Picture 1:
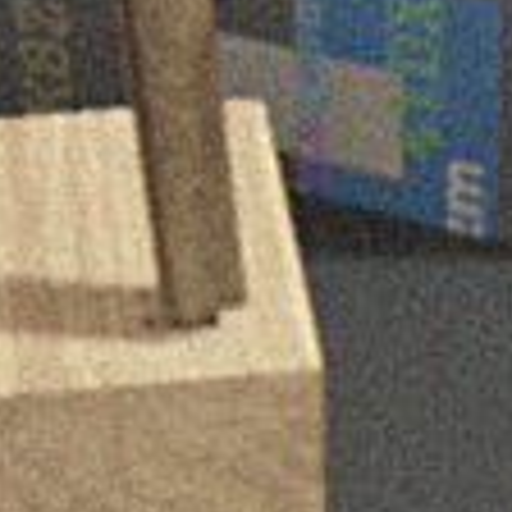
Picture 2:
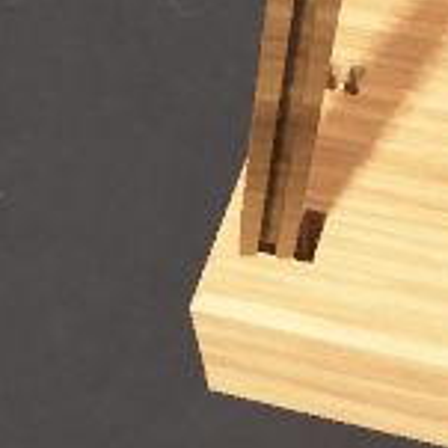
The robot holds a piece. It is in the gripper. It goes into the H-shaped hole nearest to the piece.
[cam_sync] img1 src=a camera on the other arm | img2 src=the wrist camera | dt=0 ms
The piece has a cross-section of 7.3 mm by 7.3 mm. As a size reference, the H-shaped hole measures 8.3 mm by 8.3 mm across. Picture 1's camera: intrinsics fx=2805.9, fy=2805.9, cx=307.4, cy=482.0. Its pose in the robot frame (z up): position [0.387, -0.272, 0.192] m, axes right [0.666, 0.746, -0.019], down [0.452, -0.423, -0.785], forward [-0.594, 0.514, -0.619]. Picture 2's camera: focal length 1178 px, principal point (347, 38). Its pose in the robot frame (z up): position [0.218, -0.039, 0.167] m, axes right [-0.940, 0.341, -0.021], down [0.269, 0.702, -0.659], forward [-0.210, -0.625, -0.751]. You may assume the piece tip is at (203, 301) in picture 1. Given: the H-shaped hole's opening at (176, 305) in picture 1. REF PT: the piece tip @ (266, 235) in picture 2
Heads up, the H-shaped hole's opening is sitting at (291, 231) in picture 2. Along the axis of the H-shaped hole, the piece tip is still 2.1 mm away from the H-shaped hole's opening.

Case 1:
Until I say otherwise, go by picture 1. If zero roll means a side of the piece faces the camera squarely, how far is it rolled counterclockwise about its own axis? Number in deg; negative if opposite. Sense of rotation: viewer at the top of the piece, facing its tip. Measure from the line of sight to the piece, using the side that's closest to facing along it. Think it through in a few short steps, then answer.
Across its tip, its midline runs from (170, 310) to (237, 292)
Square to the camera, that would run from (167, 306) to (239, 296)
So it's rolled about 17° counterclockwise
=> 17
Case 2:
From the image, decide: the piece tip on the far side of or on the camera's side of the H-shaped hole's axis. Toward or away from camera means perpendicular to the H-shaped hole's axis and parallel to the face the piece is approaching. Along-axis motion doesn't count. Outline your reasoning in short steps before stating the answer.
Picture 1: tip at (203, 301), H-shaped hole at (176, 305)
Picture 2: tip at (266, 235), H-shaped hole at (291, 231)
Let g be the gap along the axis, d the offset away from picture 1's camera, and s the offset to the right in picture 1
s ≈ 2.8 mm
In picture 1 it looks 0.3 mm out along the axis: 0.82 g + 0.57 d = 0.3
In picture 2 it looks -3.4 mm across the axis (right is positive): 0.91 d - 0.42 s = -3.4
Solving: g = 2.1 mm, d = -2.4 mm
=> camera's side
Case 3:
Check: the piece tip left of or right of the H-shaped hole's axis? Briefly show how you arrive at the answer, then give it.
Tip at (203, 301), H-shaped hole at (176, 305)
Gap along the axis ≈ 2.1 mm
Pushed straight in, it lands at (204, 318)
Its miss has a component of 27.1 px right
Scale that way ≈ 9.73 px/mm
Offset = 27.1 / 9.73 = 2.8 mm
=> right
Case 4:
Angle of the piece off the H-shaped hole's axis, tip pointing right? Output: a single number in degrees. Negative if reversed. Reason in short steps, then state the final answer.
Tip at (203, 301)
30 mm back along its center line: (165, 25)
If it were straight, that would be at (190, 42)
The difference has a component of 23.6 px left
At about 10.42 px/mm, that's 23.6 / 10.42 = 2.3 mm
Its top leans asin(2.3 / 30) = 4° that way, so its tip points right
=> 4
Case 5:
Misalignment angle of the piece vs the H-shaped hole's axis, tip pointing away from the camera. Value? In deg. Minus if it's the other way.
-8
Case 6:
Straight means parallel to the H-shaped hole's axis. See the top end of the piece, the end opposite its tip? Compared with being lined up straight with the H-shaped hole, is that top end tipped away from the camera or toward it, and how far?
Away from the camera, 8 degrees.
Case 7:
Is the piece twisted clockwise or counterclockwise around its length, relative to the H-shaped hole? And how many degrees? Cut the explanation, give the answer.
counterclockwise, 15 degrees
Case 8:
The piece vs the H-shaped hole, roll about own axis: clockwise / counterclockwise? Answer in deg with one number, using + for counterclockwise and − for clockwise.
15
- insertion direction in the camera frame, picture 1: [0.02, 0.79, 0.62]
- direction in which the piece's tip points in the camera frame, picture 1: [0.10, 0.86, 0.50]
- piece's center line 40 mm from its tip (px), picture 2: (297, 38)
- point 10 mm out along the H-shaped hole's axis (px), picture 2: (287, 191)
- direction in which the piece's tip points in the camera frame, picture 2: [-0.14, 0.67, 0.73]
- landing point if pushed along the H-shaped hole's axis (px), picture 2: (267, 243)
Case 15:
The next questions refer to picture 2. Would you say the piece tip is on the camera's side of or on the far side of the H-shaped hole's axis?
camera's side
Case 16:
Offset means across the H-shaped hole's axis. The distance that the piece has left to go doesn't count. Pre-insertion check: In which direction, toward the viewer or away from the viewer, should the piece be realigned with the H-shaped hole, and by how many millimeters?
Away from the viewer, 1.4 mm
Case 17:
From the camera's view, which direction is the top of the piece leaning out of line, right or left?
Right
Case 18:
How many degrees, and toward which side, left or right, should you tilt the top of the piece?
9 degrees, left
